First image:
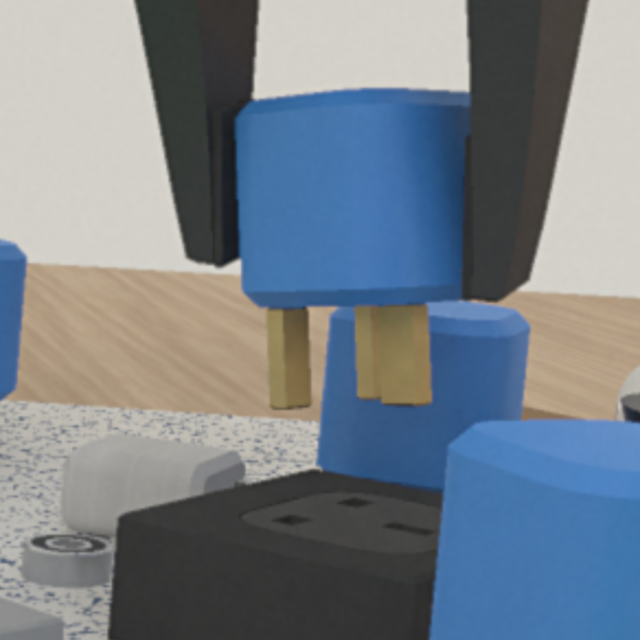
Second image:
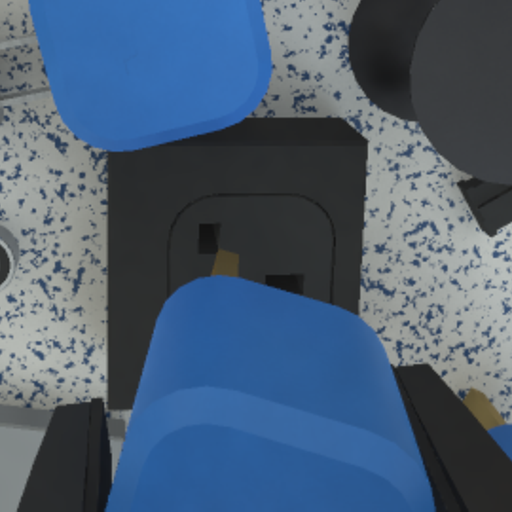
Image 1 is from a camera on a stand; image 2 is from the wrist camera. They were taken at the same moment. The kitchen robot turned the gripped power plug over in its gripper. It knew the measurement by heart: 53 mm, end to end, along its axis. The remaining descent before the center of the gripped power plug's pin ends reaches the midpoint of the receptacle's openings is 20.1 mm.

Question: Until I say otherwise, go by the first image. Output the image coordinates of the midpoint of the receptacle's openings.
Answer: (371, 521)
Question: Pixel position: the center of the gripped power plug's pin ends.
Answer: (374, 404)
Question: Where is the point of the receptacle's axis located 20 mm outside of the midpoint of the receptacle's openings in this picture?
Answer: (382, 407)
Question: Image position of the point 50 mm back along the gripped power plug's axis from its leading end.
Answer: (363, 117)
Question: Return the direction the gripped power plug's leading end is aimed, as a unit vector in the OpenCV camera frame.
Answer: [0.04, 1.00, -0.03]
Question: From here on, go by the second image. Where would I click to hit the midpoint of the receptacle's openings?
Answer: (251, 285)
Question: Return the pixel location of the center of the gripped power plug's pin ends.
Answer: (257, 330)
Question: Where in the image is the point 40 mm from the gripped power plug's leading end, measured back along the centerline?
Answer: (258, 481)
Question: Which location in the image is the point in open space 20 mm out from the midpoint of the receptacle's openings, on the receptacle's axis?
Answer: (266, 333)
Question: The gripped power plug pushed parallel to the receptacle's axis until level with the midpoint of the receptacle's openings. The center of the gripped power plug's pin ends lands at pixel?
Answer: (242, 282)
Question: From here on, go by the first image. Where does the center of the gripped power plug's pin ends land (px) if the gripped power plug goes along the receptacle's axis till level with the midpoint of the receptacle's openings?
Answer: (363, 518)
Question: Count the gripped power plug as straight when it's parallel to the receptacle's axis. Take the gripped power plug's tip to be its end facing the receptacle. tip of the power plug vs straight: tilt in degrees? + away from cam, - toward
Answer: -4.9°
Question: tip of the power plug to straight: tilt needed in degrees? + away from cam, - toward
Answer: +4.9°
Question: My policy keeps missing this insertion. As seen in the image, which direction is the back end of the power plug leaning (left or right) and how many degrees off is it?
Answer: Left, 7.6 degrees
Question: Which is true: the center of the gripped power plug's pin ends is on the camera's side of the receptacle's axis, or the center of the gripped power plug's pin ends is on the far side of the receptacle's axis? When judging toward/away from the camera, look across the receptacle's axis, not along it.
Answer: far side
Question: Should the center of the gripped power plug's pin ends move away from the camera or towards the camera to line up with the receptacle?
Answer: towards
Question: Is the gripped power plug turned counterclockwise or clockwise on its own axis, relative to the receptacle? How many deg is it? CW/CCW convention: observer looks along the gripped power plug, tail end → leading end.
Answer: clockwise, 13.9°
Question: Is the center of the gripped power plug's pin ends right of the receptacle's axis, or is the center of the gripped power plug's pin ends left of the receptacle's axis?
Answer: left
